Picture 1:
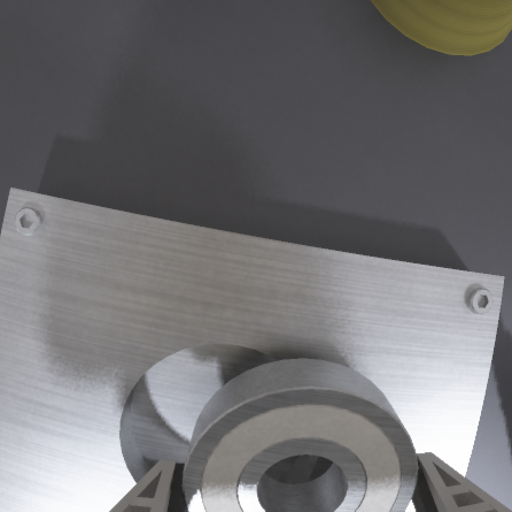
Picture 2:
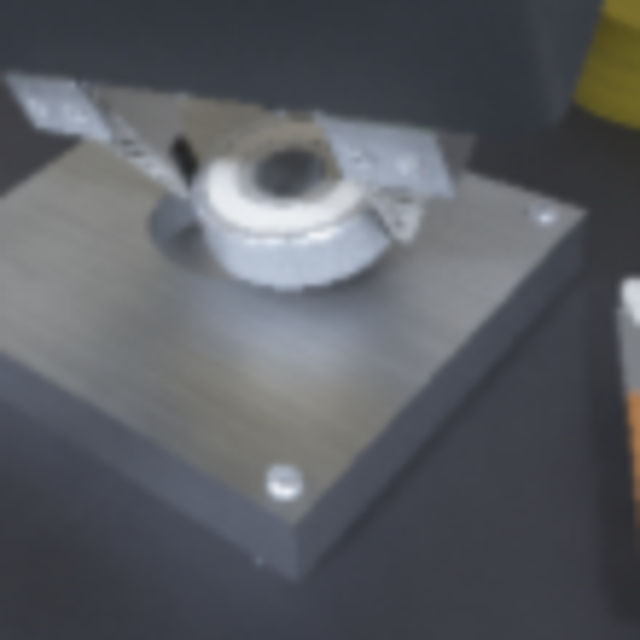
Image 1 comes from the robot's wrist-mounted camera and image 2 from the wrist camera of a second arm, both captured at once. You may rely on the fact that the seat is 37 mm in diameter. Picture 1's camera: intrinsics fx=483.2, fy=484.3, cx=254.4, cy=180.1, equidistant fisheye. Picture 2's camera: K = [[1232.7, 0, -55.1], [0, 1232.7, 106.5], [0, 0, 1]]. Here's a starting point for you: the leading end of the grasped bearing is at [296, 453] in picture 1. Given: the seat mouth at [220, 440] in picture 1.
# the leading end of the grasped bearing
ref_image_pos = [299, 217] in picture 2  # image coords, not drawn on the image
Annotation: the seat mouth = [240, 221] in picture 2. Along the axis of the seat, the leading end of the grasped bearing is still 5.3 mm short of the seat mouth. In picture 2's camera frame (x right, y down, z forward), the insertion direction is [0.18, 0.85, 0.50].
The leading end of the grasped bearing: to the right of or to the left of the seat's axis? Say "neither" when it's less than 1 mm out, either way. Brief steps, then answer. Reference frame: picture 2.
Leading end at [299, 217], seat at [240, 221]
Gap along the axis ≈ 5.3 mm
Pushed straight in, it lands at [300, 239]
Its miss has a component of 58.9 px to the right
Scale that way ≈ 5.2 px/mm
Offset = 58.9 / 5.2 = 11.3 mm
Answer: right

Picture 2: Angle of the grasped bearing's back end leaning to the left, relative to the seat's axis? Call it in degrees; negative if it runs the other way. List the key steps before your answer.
Leading end at [299, 217]
10 mm back along its center line: [290, 179]
If it were straight, that would be at [297, 175]
The difference has a component of 7.6 px to the left
At about 5.49 px/mm, that's 7.6 / 5.49 = 1.4 mm
Its back end leans asin(1.4 / 10) = 8° that way, so its leading end points to the right
Answer: 8

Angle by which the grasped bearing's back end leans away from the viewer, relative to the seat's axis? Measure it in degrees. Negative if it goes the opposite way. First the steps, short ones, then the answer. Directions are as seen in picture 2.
If it were straight, the grasped bearing would be seen about 53° from end-on
It's seen about 47° from end-on
Its back end leans 53 - 47 = 6° toward the viewer, so its leading end points away from the viewer
Answer: -6

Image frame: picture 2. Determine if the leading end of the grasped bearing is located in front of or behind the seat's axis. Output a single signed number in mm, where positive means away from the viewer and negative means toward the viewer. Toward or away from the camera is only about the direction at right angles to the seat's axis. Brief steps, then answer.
Picture 2: leading end at [299, 217], seat at [240, 221]
Picture 1: leading end at [296, 453], seat at [220, 440]
Let g be the gap along the axis, d the offset away from picture 2's camera, and s the offset to the right in picture 2
s ≈ 11.3 mm
In picture 2 it looks 0.1 mm out along the axis: 0.8 g + 0.6 d - 0.02 s = 0.1
In picture 1 it looks 2.6 mm out along the axis: 0.36 g - 0.83 d - 0.42 s = 2.6
Solving: g = 5.3 mm, d = -6.5 mm
Answer: -6.5
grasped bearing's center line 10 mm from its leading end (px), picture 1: [301, 485]
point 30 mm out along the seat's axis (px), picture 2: [231, 94]
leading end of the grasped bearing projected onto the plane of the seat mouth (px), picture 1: [292, 442]

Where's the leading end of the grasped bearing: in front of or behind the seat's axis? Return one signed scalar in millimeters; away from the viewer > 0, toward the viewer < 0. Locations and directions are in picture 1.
3.3

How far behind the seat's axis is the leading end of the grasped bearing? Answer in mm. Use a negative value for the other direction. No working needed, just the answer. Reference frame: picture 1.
3.3

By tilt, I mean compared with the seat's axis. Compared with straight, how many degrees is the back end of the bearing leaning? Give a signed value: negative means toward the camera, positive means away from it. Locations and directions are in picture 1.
+8°
